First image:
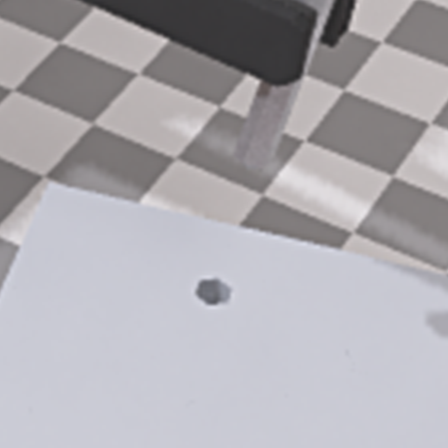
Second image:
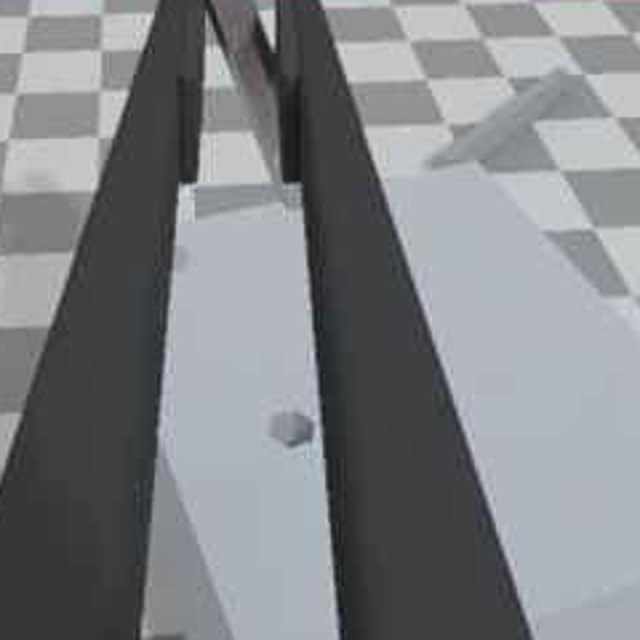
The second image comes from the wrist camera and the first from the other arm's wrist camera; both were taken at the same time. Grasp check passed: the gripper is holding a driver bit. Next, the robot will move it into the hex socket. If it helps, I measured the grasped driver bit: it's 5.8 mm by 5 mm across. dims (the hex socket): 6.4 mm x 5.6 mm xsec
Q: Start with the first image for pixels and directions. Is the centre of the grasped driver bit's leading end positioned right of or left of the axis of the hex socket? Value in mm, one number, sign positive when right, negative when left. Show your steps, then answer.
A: Leading end at x=251, y=160, hex socket at x=213, y=291
Gap along the axis ≈ 30.9 mm
Pushed straight in, it lands at x=227, y=302
Its miss has a component of 15.4 px right
Scale that way ≈ 6.33 px/mm
Offset = 15.4 / 6.33 = 2.4 mm
Answer: 2.4
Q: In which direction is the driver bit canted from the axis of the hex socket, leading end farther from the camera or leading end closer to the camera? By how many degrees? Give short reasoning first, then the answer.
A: If it were straight, the driver bit would be seen about 48° from end-on
It's seen about 66° from end-on
Its rear end leans 66 - 48 = 18° farther from the camera, so its leading end points closer to the camera
Answer: 18° closer
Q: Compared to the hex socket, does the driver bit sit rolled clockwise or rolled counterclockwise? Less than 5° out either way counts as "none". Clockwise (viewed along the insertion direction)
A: clockwise
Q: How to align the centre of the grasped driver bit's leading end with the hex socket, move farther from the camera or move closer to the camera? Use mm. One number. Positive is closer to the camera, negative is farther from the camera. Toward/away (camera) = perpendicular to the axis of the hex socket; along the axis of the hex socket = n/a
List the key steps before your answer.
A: The first image: leading end at x=251, y=160, hex socket at x=213, y=291
The second image: leading end at x=303, y=197, hex socket at x=291, y=428
Let g be the gap along the axis, d the offset away from the first image's camera, and s the offset to the right in the first image
s ≈ 2.4 mm
In the first image it looks 20.0 mm out along the axis: 0.7 g + 0.72 d = 20.0
In the second image it looks 24.7 mm out along the axis: 0.73 g - 0.33 d + 0.6 s = 24.7
Solving: g = 30.9 mm, d = -2.2 mm
Answer: -2.2
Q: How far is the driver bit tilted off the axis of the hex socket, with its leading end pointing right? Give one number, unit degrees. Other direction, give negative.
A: -10
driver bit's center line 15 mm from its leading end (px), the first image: x=285, y=71
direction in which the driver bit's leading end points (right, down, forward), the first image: [-0.24, 0.84, 0.49]
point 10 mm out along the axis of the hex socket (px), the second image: x=293, y=361
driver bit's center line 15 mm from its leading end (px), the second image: x=262, y=91
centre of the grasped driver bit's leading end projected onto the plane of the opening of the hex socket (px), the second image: x=296, y=410
